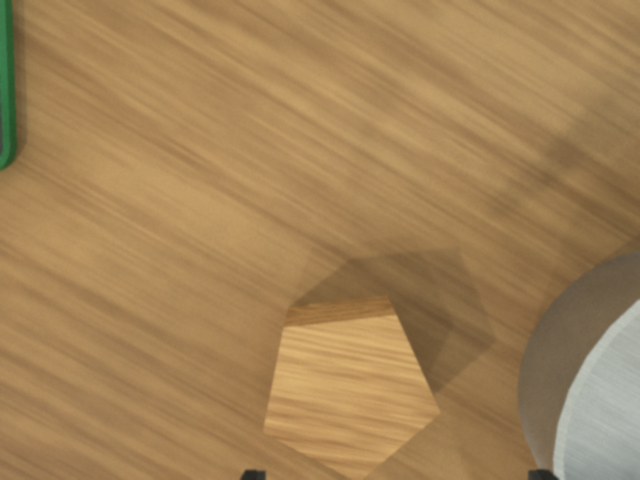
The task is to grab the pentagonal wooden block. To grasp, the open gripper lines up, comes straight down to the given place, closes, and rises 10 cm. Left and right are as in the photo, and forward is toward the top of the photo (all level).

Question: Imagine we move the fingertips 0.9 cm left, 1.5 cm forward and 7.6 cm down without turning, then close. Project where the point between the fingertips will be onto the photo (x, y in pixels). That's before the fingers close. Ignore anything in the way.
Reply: (349, 336)

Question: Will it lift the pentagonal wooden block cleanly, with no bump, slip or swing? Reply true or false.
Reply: true
